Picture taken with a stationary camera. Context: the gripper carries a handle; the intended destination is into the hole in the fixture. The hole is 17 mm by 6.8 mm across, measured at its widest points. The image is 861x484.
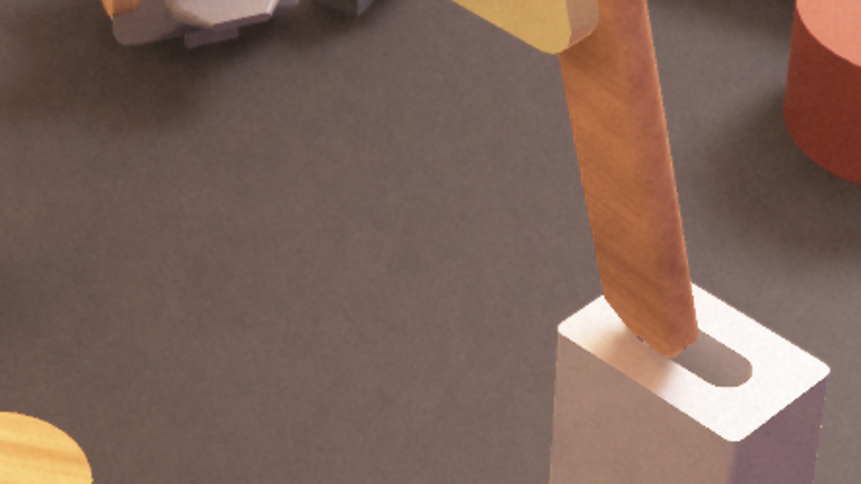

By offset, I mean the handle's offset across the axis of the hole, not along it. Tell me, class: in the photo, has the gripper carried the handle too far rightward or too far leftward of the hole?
It has carried it too far leftward.
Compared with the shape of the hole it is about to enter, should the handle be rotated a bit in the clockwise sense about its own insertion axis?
No
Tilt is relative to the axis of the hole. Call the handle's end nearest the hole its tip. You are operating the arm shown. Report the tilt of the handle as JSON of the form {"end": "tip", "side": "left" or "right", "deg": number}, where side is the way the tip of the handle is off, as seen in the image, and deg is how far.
{"end": "tip", "side": "right", "deg": 10.3}
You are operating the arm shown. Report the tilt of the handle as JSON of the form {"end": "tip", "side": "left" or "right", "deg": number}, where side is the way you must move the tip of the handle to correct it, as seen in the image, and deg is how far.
{"end": "tip", "side": "left", "deg": 10.3}
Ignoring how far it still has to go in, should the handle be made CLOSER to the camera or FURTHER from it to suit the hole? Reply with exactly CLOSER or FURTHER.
CLOSER
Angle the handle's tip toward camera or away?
toward
